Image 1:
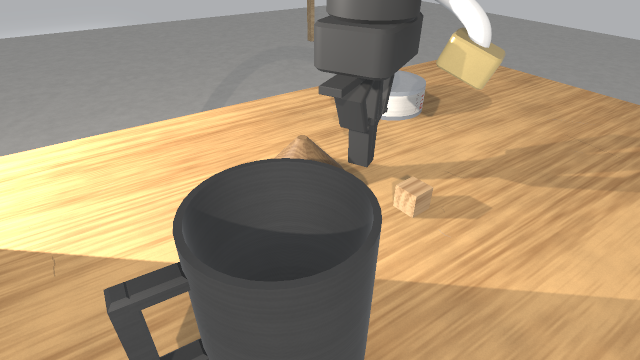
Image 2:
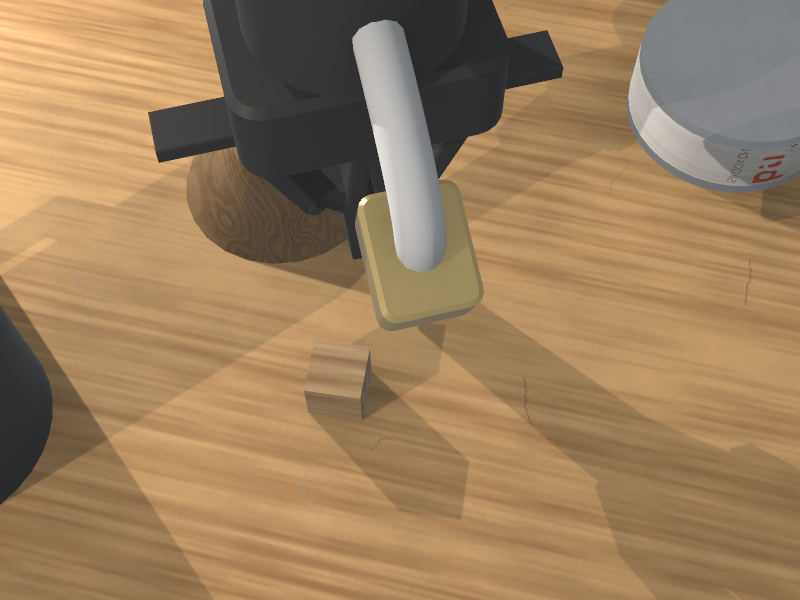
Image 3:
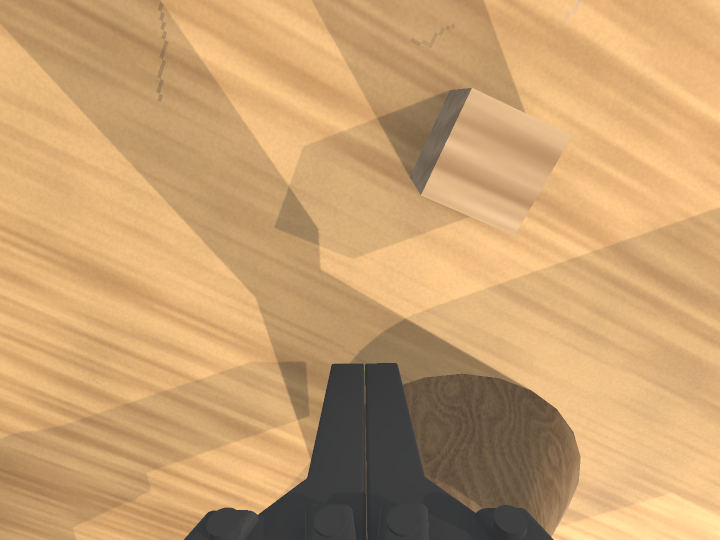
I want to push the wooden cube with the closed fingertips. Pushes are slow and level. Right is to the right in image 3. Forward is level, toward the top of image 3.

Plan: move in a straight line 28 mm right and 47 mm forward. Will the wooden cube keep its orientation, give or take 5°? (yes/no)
no
